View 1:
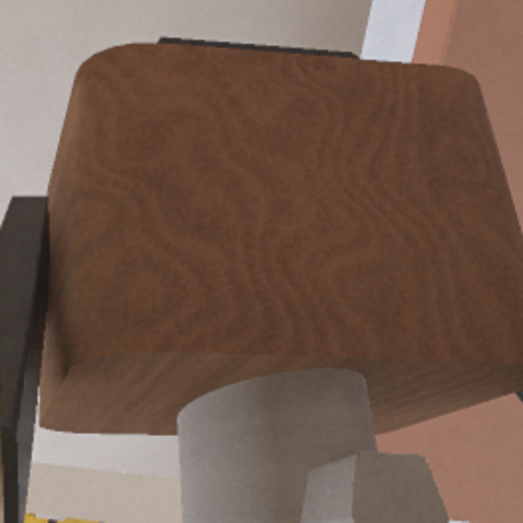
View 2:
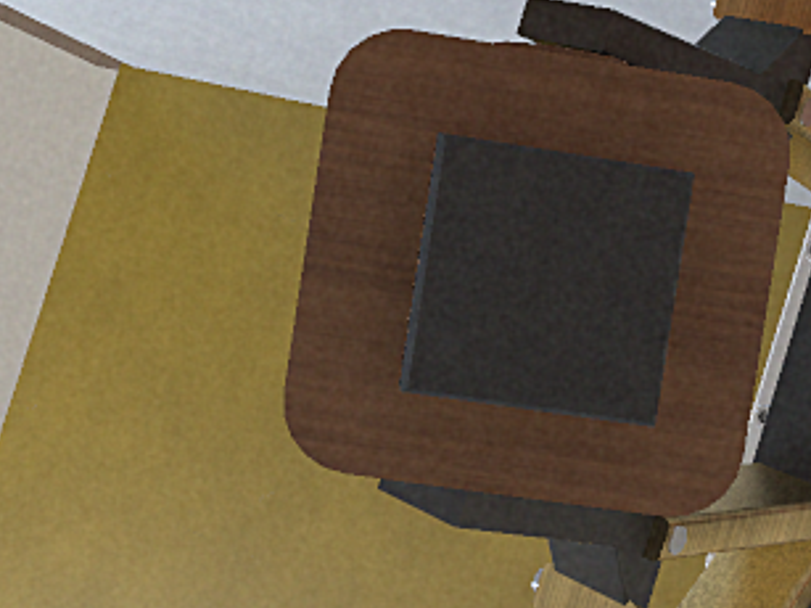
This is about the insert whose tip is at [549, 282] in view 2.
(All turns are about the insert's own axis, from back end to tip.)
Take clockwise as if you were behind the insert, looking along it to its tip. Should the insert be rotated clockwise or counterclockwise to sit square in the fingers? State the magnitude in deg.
8° counterclockwise
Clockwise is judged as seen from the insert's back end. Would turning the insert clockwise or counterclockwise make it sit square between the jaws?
Counterclockwise
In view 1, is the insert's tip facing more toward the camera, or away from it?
Away
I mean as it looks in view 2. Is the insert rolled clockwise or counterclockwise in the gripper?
Counterclockwise
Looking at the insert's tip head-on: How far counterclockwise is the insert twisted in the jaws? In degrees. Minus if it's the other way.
8
